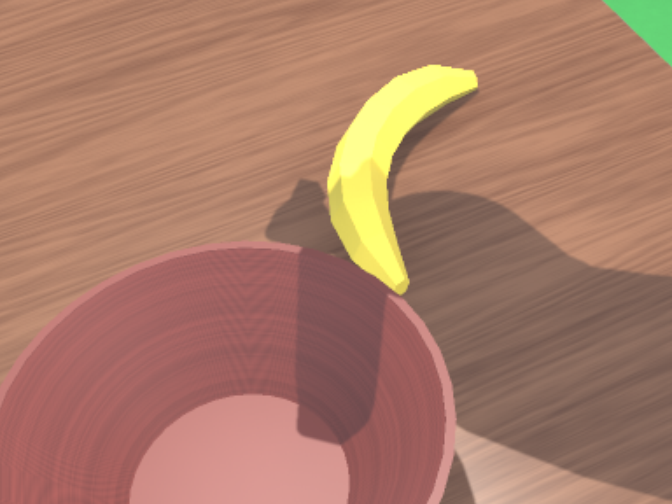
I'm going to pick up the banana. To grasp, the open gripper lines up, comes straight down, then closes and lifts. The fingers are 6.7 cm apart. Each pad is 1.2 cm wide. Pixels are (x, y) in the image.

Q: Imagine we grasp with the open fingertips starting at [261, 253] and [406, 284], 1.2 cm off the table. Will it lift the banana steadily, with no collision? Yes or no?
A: No
